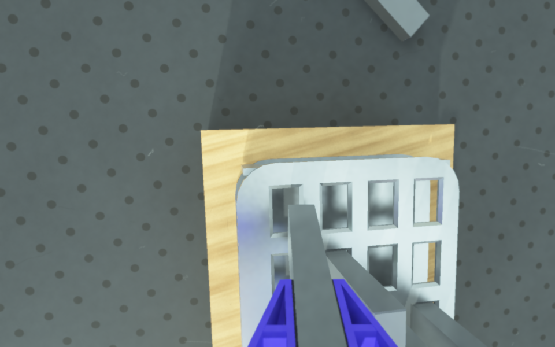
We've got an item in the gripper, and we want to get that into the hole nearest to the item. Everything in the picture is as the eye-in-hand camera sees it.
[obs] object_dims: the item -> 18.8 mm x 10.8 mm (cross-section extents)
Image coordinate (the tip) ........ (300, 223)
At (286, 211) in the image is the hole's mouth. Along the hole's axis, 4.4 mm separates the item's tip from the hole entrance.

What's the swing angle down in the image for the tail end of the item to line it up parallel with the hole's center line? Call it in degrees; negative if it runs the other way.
-16
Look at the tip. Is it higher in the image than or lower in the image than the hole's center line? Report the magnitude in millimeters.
Lower, 5 mm
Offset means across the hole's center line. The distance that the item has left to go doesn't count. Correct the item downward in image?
No
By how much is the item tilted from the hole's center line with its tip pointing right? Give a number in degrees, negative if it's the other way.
+8
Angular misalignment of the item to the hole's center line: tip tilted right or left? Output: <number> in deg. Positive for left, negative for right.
-8
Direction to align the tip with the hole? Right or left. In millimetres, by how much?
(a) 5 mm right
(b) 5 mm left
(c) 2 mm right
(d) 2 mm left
b
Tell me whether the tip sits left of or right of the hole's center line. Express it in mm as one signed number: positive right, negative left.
+5
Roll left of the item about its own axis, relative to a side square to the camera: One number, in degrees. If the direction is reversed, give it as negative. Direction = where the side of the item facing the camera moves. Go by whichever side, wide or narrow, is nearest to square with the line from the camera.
-8
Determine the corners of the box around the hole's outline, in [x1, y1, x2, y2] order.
[272, 187, 300, 234]
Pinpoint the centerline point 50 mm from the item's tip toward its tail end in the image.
(313, 317)
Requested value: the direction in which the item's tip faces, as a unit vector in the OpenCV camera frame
[0.00, -0.39, 0.92]
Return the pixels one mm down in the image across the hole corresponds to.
2.3
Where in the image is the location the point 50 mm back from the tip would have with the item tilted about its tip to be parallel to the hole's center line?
(342, 272)
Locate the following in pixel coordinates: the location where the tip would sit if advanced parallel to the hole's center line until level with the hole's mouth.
(298, 220)
